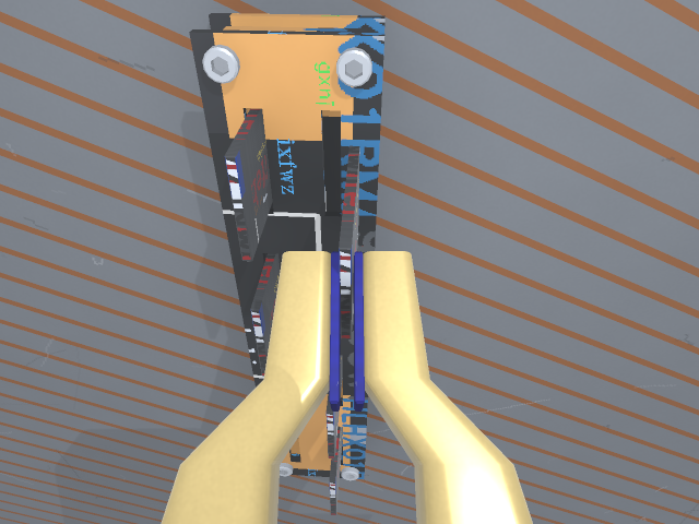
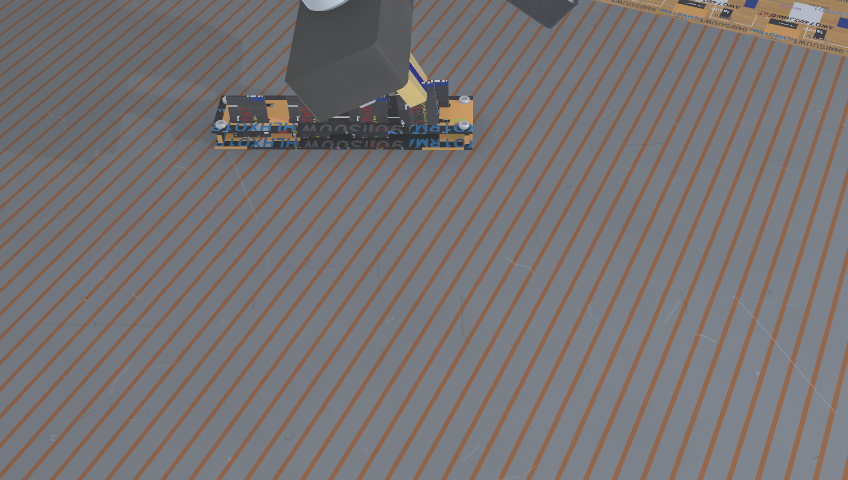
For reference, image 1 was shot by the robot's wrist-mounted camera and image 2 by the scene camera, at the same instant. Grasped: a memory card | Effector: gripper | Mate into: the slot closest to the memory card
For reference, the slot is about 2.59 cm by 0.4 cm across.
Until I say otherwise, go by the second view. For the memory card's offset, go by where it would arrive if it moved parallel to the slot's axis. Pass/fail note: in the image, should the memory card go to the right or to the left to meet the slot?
To the right
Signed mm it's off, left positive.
5.9 mm
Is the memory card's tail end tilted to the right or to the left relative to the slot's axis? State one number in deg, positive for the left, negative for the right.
4
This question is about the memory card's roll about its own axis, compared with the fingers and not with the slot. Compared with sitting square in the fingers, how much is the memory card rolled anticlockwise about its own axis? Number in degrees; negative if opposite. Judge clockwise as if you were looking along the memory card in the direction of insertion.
0
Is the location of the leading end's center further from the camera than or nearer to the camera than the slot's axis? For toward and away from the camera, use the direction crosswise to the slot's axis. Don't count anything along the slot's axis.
Nearer
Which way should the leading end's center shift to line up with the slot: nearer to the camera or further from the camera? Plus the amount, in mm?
Further, 4.7 mm
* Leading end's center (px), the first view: [354, 192]
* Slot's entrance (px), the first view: [332, 167]
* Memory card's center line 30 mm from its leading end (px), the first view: [346, 290]
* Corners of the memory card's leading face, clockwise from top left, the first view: [349, 145], [359, 145], [358, 233], [349, 233]
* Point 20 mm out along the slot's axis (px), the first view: [322, 218]
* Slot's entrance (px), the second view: [429, 121]
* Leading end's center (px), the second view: [419, 124]
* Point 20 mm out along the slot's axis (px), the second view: [428, 95]
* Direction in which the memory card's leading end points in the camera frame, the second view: [0.10, 0.70, 0.70]
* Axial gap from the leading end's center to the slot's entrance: 1.1 mm
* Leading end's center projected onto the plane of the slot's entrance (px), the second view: [419, 126]
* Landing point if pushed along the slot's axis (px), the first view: [354, 190]
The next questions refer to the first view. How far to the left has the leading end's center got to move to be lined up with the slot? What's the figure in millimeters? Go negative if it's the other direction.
5.7
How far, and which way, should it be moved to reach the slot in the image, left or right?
5.7 mm left
